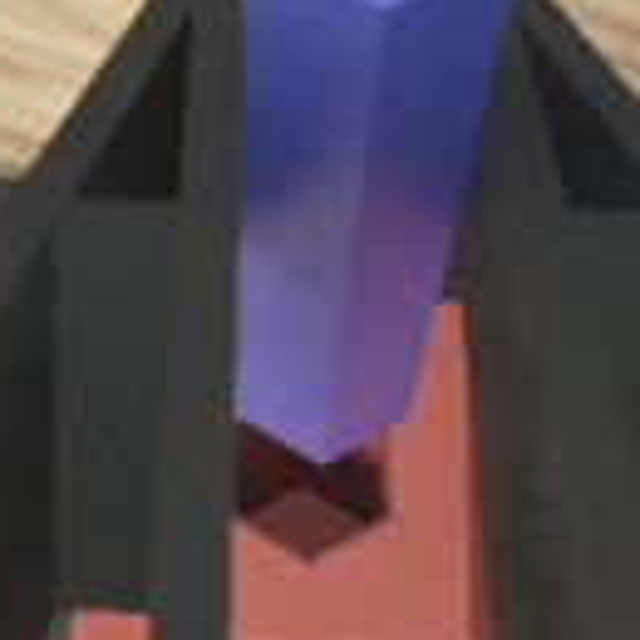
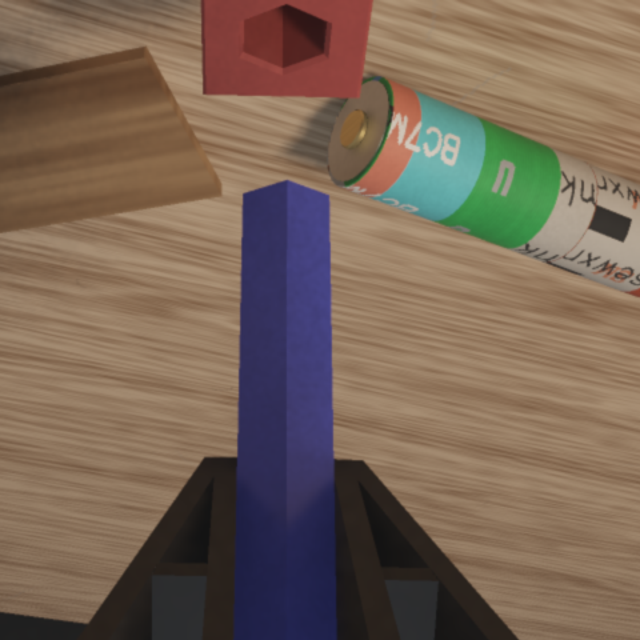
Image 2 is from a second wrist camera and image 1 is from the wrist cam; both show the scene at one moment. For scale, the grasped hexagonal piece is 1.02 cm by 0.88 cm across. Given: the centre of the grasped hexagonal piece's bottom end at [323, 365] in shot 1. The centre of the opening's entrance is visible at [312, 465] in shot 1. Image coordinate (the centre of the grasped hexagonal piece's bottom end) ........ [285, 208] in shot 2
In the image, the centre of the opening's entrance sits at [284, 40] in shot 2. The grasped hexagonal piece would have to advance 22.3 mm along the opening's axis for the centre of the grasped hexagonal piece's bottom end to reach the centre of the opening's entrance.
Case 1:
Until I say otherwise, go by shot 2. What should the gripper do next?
It's lined up and straight, so slide it straight in.
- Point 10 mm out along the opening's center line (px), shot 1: [317, 424]
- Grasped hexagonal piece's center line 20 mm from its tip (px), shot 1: [337, 250]
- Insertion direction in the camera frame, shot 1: [-0.01, 0.44, 0.90]
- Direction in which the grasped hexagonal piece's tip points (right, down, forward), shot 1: [-0.01, 0.44, 0.90]
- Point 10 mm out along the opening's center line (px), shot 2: [284, 113]
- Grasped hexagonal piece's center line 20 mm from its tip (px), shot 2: [284, 382]
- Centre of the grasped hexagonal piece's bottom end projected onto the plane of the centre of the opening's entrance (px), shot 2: [285, 41]
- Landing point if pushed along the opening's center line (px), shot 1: [311, 464]
